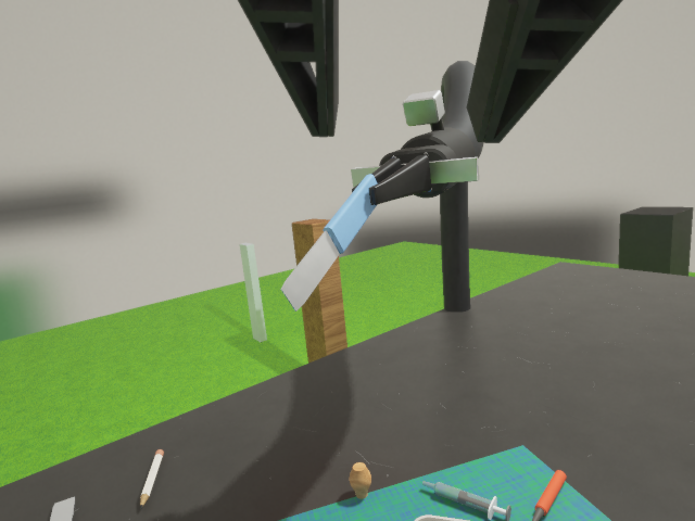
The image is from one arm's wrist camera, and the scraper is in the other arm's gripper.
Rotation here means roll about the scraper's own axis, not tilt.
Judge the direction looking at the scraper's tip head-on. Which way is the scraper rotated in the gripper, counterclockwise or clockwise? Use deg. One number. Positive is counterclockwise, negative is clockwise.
8
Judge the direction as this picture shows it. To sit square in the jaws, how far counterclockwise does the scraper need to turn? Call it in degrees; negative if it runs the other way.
-8
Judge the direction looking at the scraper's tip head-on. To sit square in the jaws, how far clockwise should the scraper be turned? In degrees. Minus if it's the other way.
8
